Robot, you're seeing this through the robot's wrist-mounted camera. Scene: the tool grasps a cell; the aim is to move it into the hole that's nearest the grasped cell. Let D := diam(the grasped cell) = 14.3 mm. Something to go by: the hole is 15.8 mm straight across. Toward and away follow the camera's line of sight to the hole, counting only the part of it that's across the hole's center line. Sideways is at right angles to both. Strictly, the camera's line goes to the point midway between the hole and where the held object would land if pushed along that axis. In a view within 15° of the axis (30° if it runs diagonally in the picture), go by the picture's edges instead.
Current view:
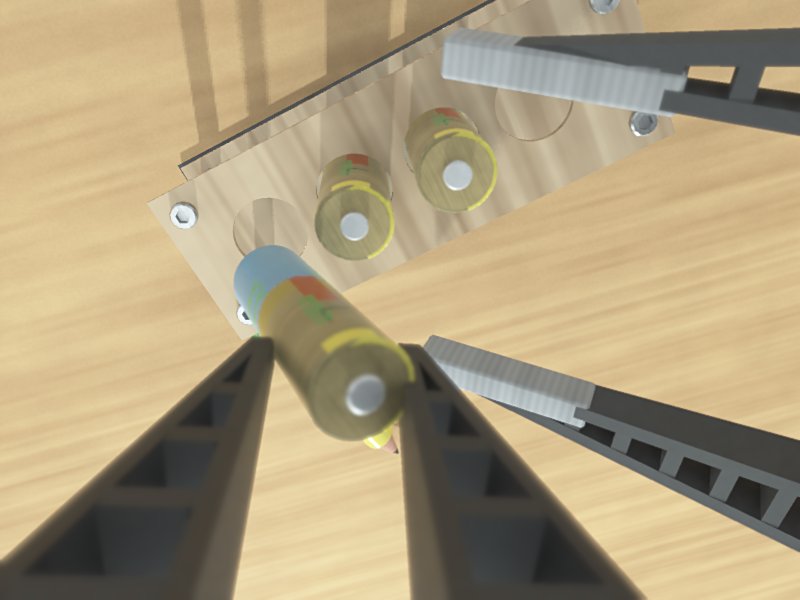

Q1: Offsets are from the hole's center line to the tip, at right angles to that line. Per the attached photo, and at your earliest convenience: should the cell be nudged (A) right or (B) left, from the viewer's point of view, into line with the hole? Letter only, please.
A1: B
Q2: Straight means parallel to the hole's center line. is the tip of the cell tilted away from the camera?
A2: yes
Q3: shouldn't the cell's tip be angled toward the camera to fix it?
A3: yes
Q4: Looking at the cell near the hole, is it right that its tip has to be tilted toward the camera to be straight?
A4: Yes
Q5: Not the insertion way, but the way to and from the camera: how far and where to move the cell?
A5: 2.6 mm closer to the camera
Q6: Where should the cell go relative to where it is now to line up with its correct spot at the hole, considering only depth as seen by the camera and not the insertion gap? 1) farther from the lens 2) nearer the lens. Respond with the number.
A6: 2
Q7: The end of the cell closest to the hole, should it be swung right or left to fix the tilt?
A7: It should be swung right.
